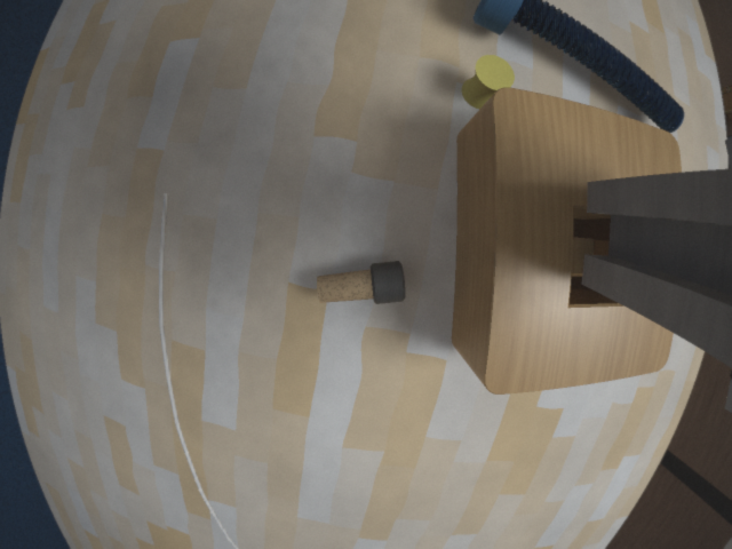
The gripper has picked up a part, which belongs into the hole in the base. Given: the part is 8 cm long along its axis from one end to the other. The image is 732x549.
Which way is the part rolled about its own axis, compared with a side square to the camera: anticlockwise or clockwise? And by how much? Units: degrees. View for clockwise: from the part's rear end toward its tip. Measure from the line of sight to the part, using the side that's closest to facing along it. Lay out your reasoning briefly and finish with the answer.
Across its tip, its midline runs from [620, 284] to [626, 187]
Square to the camera, that would run from [617, 284] to [629, 187]
So it's rolled about 4° anticlockwise
=> 4° anticlockwise

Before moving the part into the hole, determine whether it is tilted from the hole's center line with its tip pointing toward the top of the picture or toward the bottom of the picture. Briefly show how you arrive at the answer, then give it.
Tip at [624, 236]
30 mm back along its center line: [685, 248]
If it were straight, that would be at [694, 239]
The difference has a component of 10.1 px toward the bottom of the picture
At about 3.92 px/mm, that's 10.1 / 3.92 = 2.6 mm
Its rear end leans asin(2.6 / 30) = 5° that way, so its tip points toward the top of the picture
=> up

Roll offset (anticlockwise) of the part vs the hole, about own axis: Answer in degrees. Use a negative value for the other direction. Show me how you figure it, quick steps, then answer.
Across its tip, its midline runs from [620, 284] to [626, 187]
Matched to the hole, that would run from [619, 284] to [627, 187]
So it's rolled about 1° anticlockwise
=> +1

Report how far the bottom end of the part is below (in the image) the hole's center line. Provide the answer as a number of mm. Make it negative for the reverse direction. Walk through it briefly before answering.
Tip at [624, 236], hole at [608, 258]
Gap along the axis ≈ 9.2 mm
Pushed straight in, it lands at [608, 236]
Its miss has a component of 22.5 px toward the top of the picture
Scale that way ≈ 2.86 px/mm
Offset = 22.5 / 2.86 = 7.9 mm
=> -7.9

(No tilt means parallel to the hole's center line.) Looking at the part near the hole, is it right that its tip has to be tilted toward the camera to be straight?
Yes

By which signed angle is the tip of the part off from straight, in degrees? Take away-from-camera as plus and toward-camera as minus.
+8°
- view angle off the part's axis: 36°
